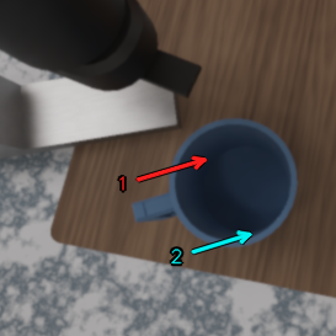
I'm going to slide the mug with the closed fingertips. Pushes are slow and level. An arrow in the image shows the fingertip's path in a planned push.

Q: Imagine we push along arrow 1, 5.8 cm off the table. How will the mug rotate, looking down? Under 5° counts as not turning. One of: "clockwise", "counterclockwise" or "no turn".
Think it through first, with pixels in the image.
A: The push goes from [138, 179] to [204, 159].
In the image, it goes mostly right.
The center of mass is at [233, 188]. Projected to the push's height, it's at [229, 186].
The push's line passes above the center of mass.
Pushing right, above the center of mass, turns it clockwise.
Answer: clockwise
